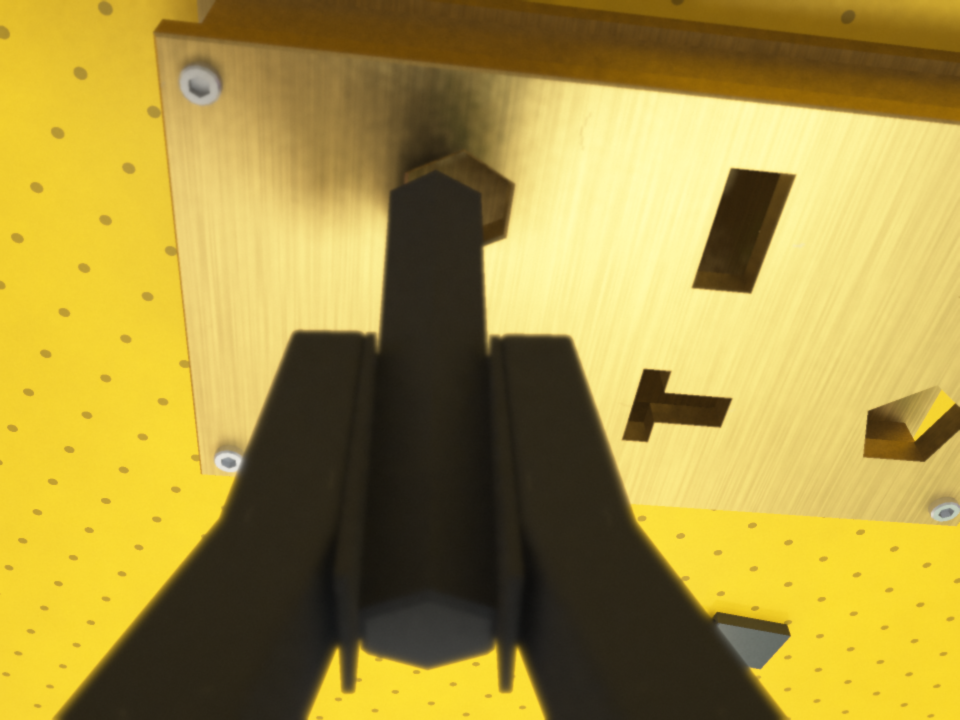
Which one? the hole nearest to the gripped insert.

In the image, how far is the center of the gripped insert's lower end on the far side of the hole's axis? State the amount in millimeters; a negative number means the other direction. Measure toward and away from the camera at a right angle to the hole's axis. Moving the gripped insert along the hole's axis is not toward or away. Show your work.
Leading end at (435, 210), hole at (457, 206)
Gap along the axis ≈ 2.2 mm
Pushed straight in, it lands at (435, 202)
Its miss has a component of 3.4 px to the near side
Scale that way ≈ 6.37 px/mm
Offset = 3.4 / 6.37 = 0.5 mm
Answer: -0.5
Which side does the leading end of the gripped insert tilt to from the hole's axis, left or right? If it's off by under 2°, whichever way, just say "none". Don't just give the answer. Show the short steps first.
Leading end at (435, 210)
50 mm back along its center line: (430, 518)
If it were straight, that would be at (424, 483)
The difference has a component of 6.5 px right
At about 10.49 px/mm, that's 6.5 / 10.49 = 0.6 mm
Its tail end leans asin(0.6 / 50) = 1° that way, so its leading end points left
Answer: none
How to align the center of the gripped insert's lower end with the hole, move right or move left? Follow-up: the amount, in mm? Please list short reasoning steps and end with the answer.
Leading end at (435, 210), hole at (457, 206)
Gap along the axis ≈ 2.2 mm
Pushed straight in, it lands at (435, 202)
Its miss has a component of 21.8 px left
Scale that way ≈ 7.26 px/mm
Offset = 21.8 / 7.26 = 3.0 mm
Answer: 3.0 mm right
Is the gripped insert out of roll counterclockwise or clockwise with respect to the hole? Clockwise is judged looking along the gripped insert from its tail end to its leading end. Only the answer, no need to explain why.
counterclockwise
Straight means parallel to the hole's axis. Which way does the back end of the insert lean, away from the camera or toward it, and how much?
Away from the camera, 6 degrees.
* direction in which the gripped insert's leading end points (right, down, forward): [-0.02, -0.71, 0.70]
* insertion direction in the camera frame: [-0.02, -0.64, 0.77]
